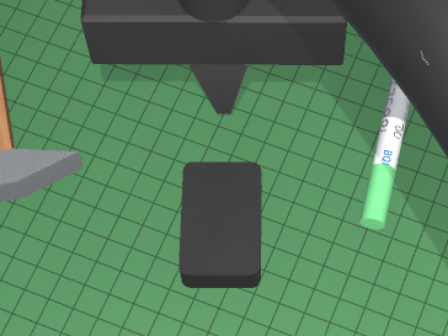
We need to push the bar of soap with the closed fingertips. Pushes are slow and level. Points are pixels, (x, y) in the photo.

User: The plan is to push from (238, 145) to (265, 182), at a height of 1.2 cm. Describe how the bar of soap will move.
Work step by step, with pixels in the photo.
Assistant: In the photo, it goes mostly down.
The center of mass is at (221, 224).
The push's line passes right of the center of mass.
Pushing down, right of the center of mass, turns it clockwise.
Answer: It slides, and turns clockwise by about 15° (seen from above).
